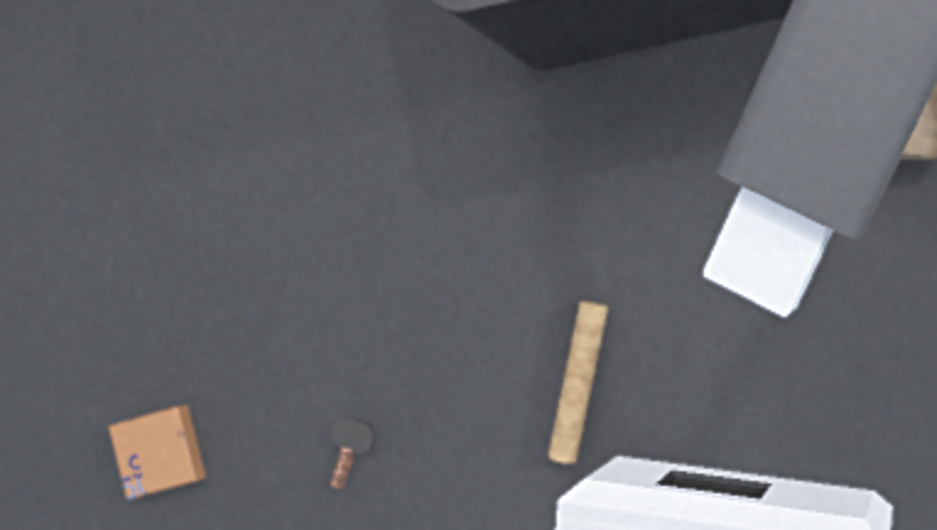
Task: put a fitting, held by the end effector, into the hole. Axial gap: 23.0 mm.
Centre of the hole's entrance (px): [714, 483]
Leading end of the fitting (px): [748, 293]
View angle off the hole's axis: 74 degrees
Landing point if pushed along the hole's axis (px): [734, 483]

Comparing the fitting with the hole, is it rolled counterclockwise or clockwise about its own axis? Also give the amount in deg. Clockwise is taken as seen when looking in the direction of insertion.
0 degrees

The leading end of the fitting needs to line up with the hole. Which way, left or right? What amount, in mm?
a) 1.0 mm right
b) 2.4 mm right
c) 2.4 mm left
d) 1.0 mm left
c

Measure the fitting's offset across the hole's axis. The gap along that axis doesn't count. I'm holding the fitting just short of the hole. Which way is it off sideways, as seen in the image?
Right.

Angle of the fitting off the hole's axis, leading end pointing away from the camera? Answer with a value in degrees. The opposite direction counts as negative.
8

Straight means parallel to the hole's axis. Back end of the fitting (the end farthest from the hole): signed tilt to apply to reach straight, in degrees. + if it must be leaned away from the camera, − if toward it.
8°

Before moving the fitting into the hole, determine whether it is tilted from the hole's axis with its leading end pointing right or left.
Left

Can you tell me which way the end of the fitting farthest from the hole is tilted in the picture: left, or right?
Right

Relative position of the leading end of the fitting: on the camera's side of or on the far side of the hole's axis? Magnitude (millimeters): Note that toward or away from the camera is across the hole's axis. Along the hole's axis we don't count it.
1.0 mm to the far side
